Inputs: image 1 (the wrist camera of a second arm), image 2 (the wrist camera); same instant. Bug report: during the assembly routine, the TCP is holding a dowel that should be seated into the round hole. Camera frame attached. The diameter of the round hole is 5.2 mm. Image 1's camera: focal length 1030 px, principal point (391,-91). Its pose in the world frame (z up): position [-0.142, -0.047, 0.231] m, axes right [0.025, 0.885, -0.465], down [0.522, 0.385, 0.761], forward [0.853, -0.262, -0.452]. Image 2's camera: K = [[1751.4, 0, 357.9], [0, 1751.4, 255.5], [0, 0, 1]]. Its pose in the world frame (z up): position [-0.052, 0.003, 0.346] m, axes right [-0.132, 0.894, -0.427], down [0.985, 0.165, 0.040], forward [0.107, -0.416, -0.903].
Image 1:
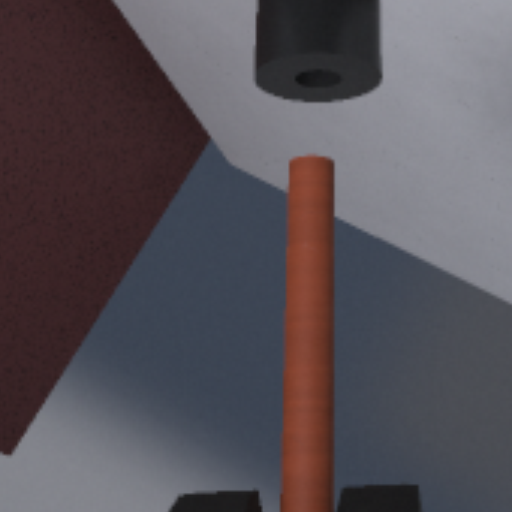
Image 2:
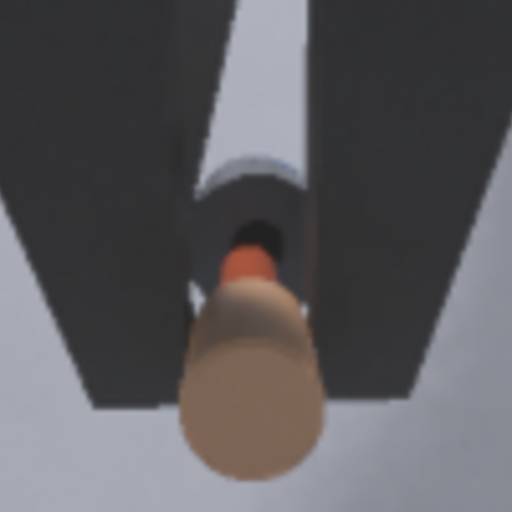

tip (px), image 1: (311,162)
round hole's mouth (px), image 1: (318,79)
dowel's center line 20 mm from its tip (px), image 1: (309,361)
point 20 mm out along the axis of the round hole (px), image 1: (316,263)
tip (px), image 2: (248,273)
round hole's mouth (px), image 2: (258,247)
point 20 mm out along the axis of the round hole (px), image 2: (260,273)
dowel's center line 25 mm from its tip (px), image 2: (249,313)
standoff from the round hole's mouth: 0.0090 m
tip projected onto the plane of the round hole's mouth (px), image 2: (248,261)
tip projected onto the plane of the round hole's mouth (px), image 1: (312,84)

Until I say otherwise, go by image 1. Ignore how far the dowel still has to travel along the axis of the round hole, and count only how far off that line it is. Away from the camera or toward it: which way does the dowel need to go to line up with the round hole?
toward

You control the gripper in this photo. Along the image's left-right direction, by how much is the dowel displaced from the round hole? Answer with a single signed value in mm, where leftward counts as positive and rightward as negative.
+0.6 mm

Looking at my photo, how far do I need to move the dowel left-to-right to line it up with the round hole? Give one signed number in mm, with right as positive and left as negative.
+0.6 mm
